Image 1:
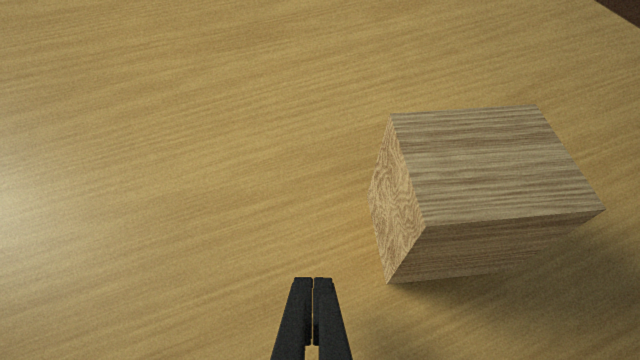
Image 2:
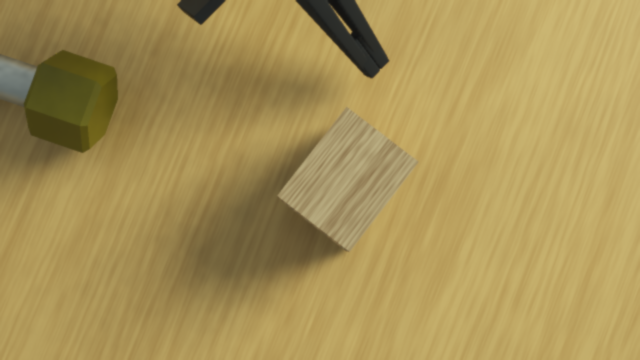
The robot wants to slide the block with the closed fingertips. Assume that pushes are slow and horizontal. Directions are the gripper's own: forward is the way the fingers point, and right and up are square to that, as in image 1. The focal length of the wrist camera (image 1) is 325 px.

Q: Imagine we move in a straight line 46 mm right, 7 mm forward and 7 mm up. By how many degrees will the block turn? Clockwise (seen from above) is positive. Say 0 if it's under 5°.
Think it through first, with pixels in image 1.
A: The push goes from (313, 286) to (427, 263).
In image 1, it goes mostly right.
The center of mass is at (455, 200). Projected to the push's height, it's at (447, 212).
The push's line passes below the center of mass.
Pushing right, below the center of mass, turns it counterclockwise.
Answer: -19

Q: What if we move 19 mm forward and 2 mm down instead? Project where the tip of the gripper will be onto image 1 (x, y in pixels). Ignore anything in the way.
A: (313, 267)
